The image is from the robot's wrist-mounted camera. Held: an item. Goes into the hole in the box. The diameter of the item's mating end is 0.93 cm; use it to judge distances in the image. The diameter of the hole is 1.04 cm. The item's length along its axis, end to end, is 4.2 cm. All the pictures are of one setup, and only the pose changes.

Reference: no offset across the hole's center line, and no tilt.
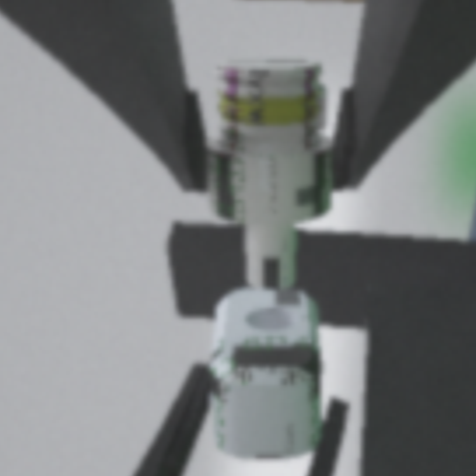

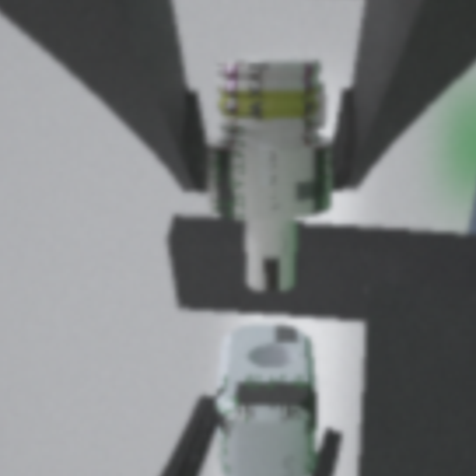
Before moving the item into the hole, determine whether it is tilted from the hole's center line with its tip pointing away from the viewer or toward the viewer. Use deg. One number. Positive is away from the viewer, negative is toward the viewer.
-6
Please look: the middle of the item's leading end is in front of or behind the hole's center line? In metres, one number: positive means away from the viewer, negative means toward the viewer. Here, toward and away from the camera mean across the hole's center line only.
-0.0104
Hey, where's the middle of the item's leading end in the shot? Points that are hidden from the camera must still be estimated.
(271, 283)
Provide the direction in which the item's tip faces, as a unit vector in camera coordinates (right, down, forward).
[0.01, 0.94, 0.35]

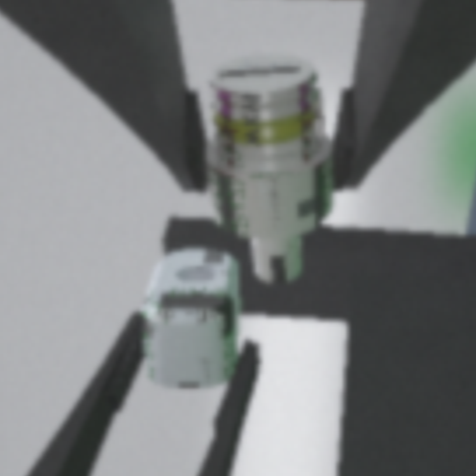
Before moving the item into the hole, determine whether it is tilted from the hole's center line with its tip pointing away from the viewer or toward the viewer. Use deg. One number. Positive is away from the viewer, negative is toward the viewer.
13
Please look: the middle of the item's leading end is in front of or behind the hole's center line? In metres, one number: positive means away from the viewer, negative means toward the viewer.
-0.0277
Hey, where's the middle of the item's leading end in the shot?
(278, 269)
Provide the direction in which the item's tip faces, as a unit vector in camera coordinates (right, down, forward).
[0.07, 0.77, 0.63]

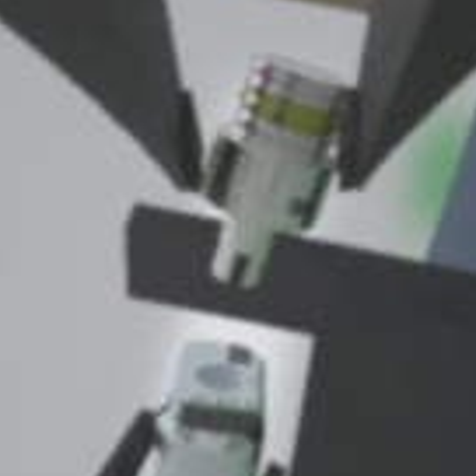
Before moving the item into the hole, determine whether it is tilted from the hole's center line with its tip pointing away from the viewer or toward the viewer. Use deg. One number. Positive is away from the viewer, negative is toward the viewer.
0
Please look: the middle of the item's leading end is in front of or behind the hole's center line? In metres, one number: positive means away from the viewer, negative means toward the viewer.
0.0038
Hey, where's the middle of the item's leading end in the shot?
(234, 275)
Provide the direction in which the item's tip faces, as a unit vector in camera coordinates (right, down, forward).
[-0.31, 0.85, 0.42]

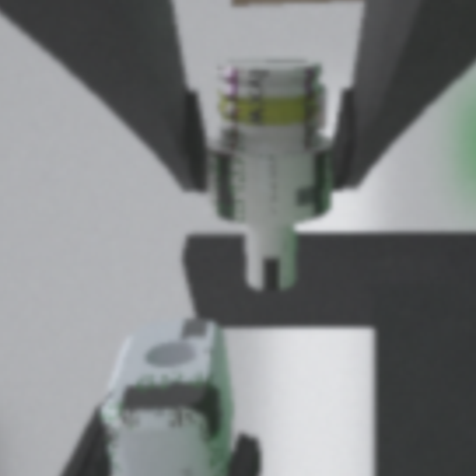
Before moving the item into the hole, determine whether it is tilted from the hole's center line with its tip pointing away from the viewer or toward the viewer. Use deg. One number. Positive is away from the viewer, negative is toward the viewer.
1
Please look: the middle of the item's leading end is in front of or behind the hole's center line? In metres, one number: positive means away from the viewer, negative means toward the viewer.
0.0091
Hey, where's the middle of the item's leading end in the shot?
(271, 280)
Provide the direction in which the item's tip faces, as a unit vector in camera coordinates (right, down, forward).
[0.01, 0.90, 0.43]

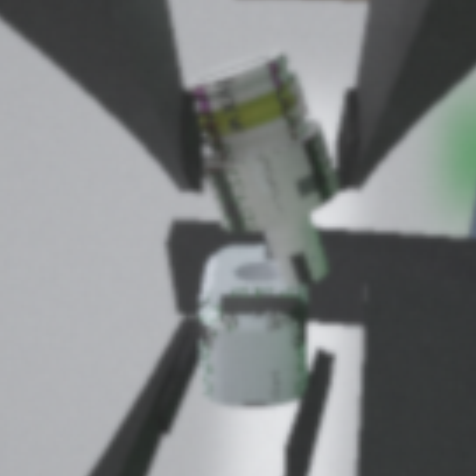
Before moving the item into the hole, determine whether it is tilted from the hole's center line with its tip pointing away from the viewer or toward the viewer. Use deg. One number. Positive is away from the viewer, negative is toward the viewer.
1
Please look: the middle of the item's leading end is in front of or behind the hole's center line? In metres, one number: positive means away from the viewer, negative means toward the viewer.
-0.0072
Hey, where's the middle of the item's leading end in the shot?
(305, 275)
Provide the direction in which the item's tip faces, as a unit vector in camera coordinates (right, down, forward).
[0.31, 0.86, 0.41]

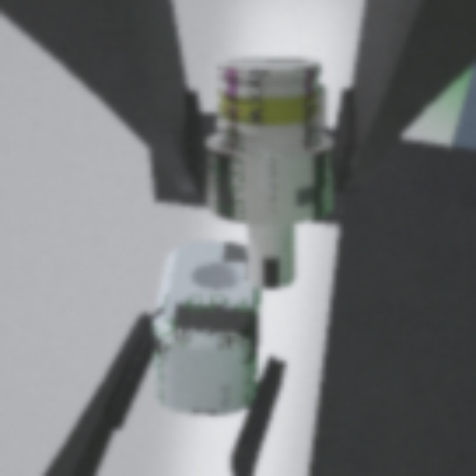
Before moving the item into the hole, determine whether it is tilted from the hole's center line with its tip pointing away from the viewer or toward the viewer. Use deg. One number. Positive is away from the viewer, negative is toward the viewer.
-8
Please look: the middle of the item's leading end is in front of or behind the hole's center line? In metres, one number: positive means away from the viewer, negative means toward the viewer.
-0.0073
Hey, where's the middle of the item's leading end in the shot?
(271, 280)
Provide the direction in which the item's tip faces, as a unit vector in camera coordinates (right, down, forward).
[0.01, 0.90, 0.43]
